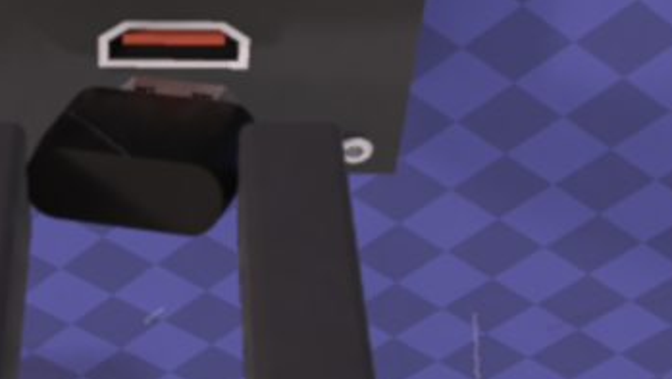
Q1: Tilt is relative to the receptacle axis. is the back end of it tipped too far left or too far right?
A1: left
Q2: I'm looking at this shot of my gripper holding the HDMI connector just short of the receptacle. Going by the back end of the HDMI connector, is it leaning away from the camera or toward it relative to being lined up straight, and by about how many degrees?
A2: Toward the camera, 29.2°
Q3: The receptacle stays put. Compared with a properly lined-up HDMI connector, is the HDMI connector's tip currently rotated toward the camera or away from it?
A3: The tip is rotated 29.2° away from the camera.
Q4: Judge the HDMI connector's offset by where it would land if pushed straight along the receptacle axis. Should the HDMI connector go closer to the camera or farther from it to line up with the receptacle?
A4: Closer
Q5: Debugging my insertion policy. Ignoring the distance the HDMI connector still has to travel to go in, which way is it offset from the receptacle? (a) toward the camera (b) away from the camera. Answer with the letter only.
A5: b
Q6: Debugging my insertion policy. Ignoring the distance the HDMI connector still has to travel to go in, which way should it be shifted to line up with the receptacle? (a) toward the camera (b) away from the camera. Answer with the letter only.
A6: a
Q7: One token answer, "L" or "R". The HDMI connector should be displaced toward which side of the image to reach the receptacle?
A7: L
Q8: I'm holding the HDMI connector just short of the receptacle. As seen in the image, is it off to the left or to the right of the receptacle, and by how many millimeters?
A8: To the right, 0.6 mm
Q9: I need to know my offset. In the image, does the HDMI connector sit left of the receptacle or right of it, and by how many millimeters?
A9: Right of it, 0.6 mm
